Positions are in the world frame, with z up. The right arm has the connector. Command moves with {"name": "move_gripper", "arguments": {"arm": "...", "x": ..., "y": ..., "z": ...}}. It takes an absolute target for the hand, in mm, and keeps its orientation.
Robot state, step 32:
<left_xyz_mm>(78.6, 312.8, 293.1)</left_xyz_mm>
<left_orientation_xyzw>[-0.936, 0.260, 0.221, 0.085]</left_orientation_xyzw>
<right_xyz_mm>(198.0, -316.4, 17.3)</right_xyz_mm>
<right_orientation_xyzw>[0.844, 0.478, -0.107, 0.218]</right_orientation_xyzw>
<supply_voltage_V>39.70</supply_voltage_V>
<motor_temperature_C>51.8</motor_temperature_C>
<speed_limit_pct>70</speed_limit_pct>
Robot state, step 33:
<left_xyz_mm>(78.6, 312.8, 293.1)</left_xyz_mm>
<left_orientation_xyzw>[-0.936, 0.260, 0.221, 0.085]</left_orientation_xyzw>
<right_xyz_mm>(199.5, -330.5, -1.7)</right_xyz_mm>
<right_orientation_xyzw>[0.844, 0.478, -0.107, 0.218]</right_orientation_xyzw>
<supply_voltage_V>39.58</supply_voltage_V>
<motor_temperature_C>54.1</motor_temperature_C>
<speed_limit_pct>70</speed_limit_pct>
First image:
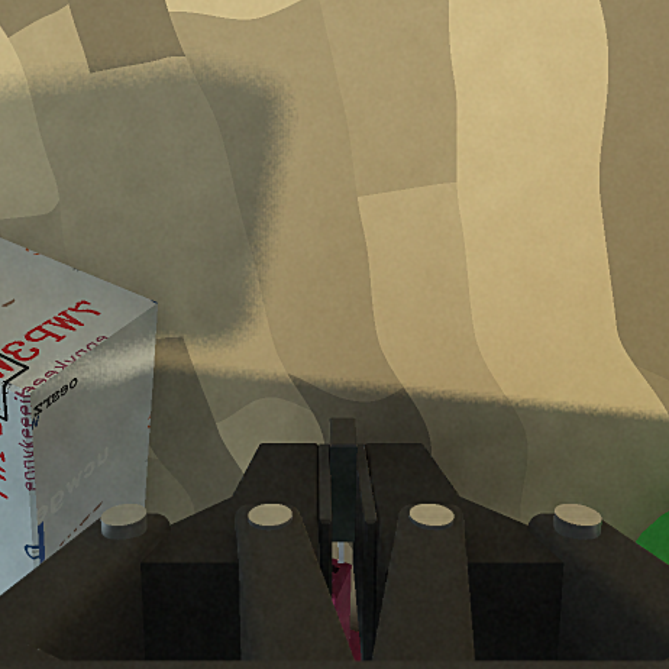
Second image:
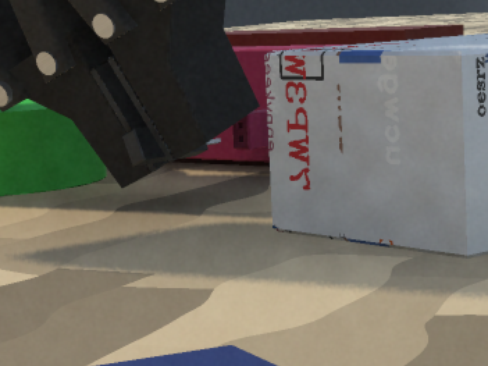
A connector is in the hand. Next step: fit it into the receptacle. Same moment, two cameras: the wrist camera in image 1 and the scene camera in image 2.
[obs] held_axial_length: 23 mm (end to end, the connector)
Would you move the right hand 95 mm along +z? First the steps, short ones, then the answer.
Now at (199.5, -330.5, -1.7)
Move by (0.0, 0.0, 95.0)
x: 199.5 + 0.0 = 199.5
y: -330.5 + 0.0 = -330.5
z: -1.7 + 95.0 = 93.3
Answer: {"name": "move_gripper", "arguments": {"arm": "right", "x": 199.5, "y": -330.5, "z": 93.3}}
